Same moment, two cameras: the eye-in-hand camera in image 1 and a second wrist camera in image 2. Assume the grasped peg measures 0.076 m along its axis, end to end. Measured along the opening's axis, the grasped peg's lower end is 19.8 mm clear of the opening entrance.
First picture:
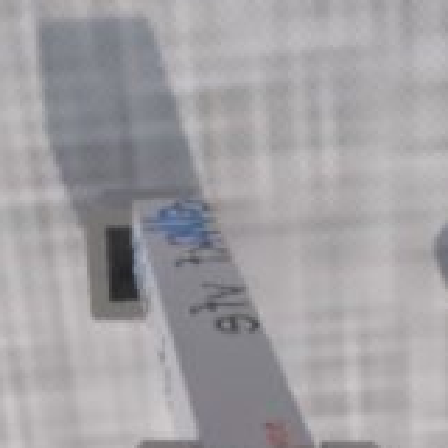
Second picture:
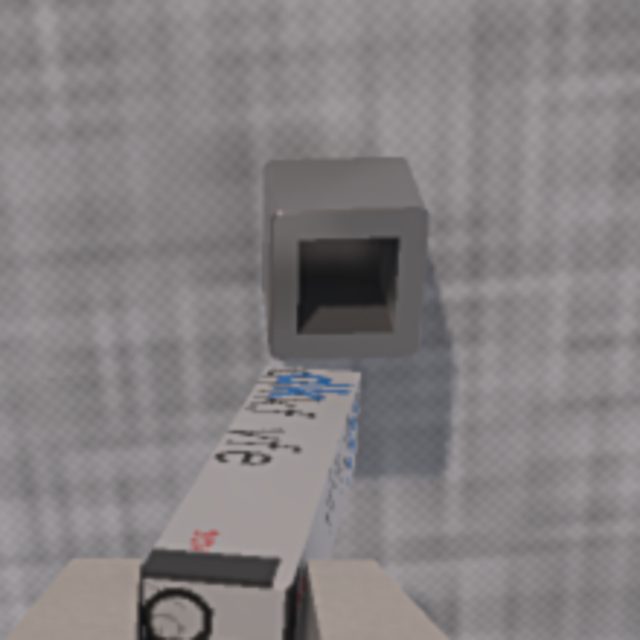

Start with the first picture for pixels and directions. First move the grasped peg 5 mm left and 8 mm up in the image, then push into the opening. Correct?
Not yet. That move goes the wrong way. Tilt the grasped peg's back end 10° left and 13° up in the image, pivoting on its tip. Shift the grasped peg 5 mm left and 8 mm down in the image. Then slide it straight in.
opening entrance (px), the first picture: [144, 263]
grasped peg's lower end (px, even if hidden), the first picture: [169, 233]
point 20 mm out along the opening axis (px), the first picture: [134, 287]
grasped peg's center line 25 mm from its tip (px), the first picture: [193, 305]
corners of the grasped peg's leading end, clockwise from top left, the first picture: [135, 202], [203, 199], [203, 264], [136, 267]
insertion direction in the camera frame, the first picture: [0.01, -0.39, 0.92]
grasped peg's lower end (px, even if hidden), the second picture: [311, 415]
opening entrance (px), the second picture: [347, 287]
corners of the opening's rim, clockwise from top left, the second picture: [298, 239], [400, 237], [394, 332], [296, 335]
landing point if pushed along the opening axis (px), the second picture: [301, 347]
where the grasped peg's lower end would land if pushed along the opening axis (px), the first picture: [176, 214]
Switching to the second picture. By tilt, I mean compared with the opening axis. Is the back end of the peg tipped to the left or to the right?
left
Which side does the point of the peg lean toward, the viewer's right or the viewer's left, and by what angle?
The viewer's right, 7°
